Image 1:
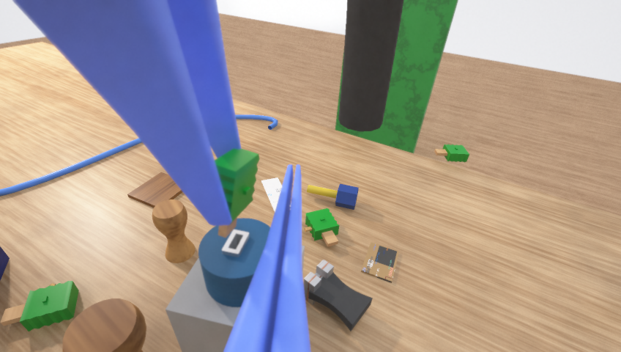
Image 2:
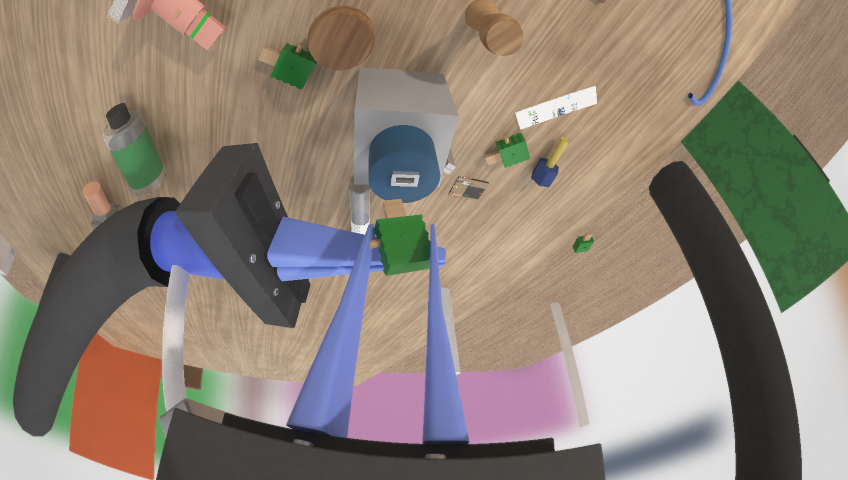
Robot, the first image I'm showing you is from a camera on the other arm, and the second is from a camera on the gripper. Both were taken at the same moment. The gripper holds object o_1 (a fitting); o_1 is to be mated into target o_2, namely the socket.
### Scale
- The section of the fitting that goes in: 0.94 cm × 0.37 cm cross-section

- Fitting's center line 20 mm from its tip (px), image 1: [231, 192]
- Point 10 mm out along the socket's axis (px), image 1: [234, 226]
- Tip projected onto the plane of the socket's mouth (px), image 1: [230, 253]
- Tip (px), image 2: [391, 201]
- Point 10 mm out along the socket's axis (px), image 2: [406, 194]
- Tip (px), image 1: [227, 231]

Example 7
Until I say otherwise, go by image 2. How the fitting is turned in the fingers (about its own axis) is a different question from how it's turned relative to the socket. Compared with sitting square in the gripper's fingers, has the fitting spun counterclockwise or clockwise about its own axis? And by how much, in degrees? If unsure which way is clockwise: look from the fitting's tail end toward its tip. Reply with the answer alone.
17° clockwise

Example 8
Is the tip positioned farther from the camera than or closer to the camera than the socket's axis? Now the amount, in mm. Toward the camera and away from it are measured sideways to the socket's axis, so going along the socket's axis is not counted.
1 mm closer
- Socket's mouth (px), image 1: [235, 241]
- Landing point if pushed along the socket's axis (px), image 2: [390, 180]
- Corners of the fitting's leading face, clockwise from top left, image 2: [383, 200], [400, 198], [399, 203], [382, 204]
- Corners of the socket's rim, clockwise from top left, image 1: [236, 233], [243, 234], [235, 249], [227, 247]

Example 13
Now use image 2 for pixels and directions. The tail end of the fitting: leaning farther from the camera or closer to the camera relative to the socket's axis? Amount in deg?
9° farther

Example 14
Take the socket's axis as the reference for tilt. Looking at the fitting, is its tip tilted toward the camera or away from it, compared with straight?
toward

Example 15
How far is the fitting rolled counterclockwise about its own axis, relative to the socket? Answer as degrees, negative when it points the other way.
-4
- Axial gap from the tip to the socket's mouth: 15 mm
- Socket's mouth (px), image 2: [405, 180]

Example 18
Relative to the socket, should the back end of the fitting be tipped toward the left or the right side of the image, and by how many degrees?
Toward the left side, 10 degrees

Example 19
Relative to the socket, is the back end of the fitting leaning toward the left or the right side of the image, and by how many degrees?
Toward the right side, 10 degrees
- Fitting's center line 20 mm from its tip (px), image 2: [401, 236]

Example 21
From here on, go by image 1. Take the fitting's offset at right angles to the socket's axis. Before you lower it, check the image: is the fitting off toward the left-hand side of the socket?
Yes

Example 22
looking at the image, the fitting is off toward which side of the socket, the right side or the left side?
the left side
